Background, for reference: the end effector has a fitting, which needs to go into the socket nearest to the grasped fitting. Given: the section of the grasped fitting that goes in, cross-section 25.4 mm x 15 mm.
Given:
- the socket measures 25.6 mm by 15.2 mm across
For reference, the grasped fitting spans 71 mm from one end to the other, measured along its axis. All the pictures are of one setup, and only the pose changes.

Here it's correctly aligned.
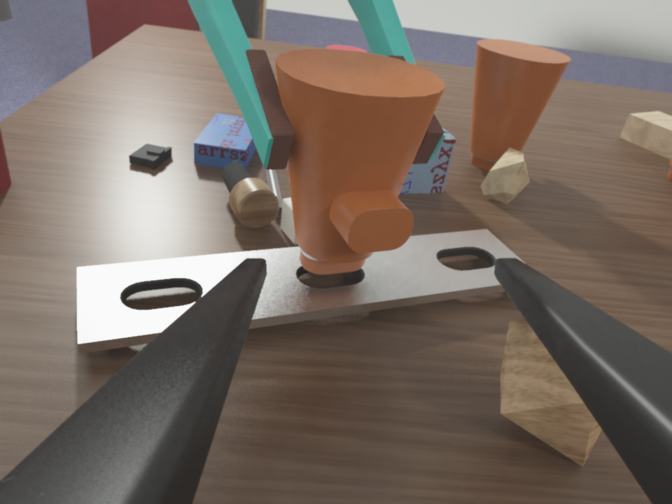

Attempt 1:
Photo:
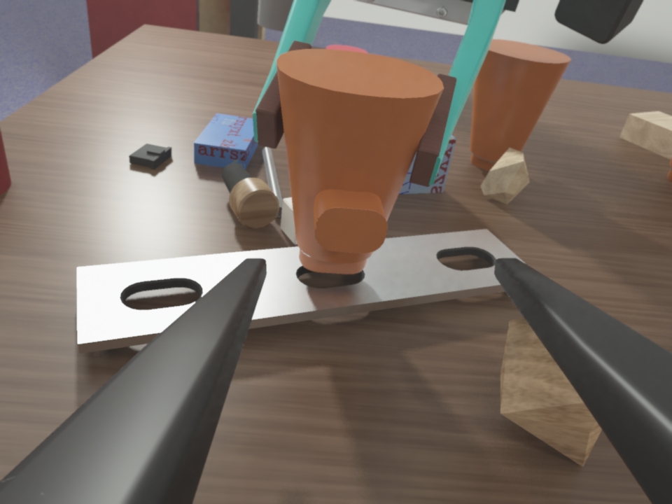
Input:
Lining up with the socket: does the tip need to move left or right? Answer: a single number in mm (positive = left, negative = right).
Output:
0.0
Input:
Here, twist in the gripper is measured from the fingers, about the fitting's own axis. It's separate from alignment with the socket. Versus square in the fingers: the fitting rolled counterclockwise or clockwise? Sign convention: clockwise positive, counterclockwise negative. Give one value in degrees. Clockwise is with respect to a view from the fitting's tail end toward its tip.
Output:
-16
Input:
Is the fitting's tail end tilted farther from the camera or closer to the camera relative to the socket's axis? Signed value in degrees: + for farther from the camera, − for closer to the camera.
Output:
0
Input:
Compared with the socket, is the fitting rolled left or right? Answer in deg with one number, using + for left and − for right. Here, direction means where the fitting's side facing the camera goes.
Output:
17
